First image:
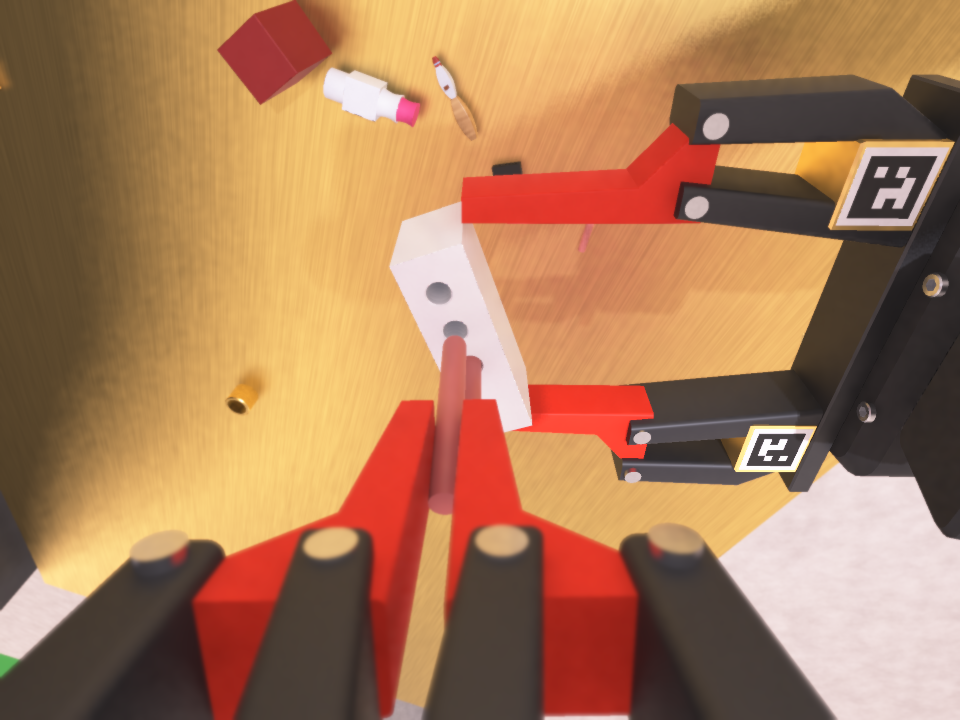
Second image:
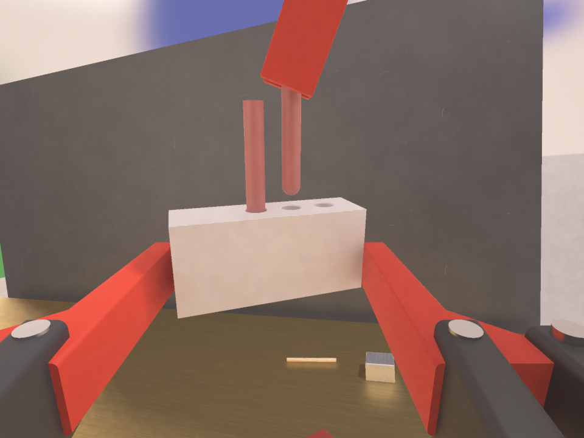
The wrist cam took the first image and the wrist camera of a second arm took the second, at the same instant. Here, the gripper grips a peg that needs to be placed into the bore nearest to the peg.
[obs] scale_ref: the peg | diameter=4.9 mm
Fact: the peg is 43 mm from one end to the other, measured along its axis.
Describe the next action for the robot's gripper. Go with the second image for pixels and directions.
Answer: It's lined up and straight, so push it straight in.
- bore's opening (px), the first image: (455, 331)
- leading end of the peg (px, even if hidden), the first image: (455, 340)
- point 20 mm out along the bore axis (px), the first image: (451, 391)
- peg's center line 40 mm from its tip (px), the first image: (445, 490)
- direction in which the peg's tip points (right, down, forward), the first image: [0.00, -0.59, 0.81]
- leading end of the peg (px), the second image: (291, 194)
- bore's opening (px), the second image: (290, 207)
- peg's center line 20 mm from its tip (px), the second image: (291, 117)
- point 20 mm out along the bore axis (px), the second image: (291, 131)
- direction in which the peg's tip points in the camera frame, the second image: [0.00, 0.96, 0.28]
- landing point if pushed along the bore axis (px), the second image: (291, 207)
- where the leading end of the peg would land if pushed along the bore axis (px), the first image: (455, 331)
